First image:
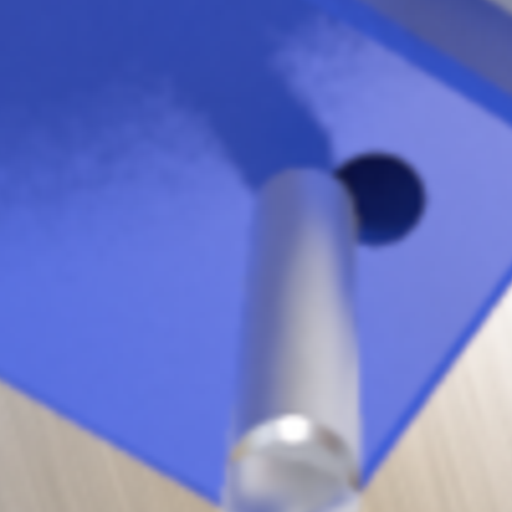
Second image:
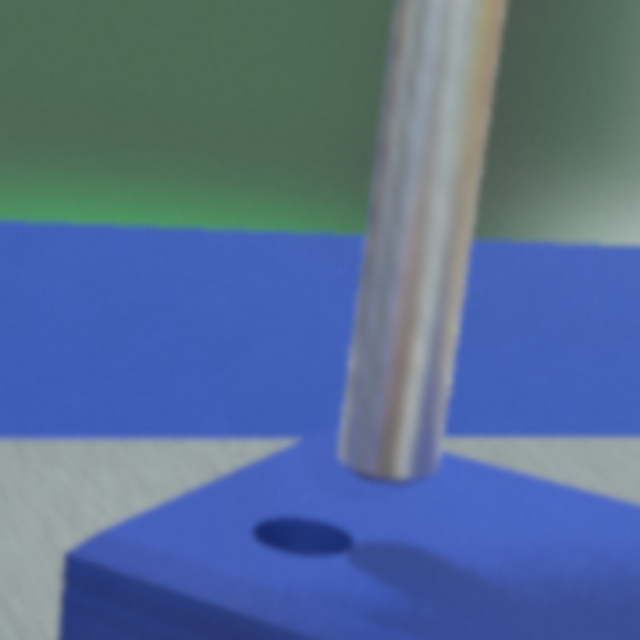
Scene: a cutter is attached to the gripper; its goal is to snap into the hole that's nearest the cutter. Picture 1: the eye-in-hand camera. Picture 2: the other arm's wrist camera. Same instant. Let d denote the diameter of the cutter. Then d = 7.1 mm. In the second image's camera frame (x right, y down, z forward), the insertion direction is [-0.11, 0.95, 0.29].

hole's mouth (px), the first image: (375, 199)
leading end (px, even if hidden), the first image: (302, 213)
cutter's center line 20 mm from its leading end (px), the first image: (298, 342)
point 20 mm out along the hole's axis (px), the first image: (382, 320)
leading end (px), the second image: (386, 470)
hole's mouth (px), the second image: (303, 536)
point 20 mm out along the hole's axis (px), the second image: (336, 261)
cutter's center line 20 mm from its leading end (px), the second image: (425, 186)
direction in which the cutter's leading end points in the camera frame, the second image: [-0.11, 0.95, 0.29]
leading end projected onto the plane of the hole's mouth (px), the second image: (375, 549)
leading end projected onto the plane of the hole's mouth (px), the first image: (303, 181)

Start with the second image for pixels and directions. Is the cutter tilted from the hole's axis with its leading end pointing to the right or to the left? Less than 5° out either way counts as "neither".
neither

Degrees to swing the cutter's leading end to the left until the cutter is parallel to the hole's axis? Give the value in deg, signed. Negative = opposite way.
0

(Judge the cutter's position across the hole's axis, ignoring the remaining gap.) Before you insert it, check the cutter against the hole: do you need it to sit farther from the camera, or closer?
Farther

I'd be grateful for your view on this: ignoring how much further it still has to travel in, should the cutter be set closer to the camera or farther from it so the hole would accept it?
farther

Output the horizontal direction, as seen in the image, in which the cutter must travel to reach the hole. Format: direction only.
left
